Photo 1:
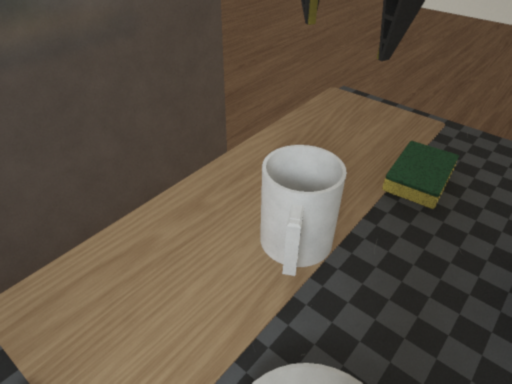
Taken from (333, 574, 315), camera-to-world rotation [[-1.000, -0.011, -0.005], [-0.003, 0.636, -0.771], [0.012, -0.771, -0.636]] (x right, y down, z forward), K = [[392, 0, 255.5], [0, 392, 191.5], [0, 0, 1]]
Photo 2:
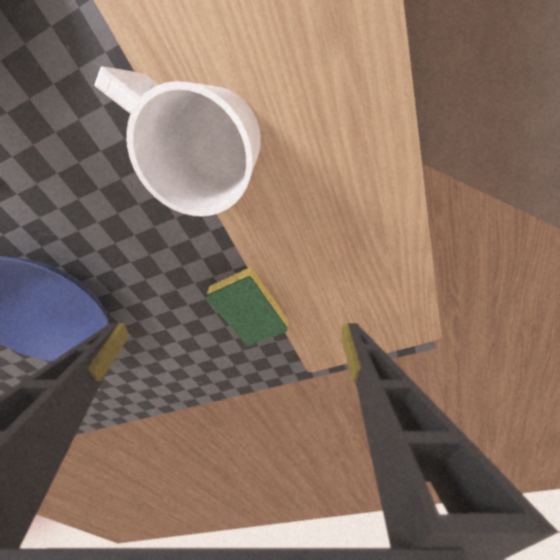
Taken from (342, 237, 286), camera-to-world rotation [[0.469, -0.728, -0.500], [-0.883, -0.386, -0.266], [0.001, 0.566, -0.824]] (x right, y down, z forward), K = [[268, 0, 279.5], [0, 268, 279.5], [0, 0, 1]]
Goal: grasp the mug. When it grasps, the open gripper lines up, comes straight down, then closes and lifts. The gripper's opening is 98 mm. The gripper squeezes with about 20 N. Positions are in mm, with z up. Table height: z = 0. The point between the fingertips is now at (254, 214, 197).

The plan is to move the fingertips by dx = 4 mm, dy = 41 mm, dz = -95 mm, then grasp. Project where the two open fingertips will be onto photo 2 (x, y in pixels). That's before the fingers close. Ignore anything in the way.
(131, 209) and (271, 209)

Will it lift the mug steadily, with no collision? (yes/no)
no

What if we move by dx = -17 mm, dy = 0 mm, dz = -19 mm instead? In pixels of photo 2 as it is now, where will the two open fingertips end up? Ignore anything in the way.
(137, 324) and (316, 324)
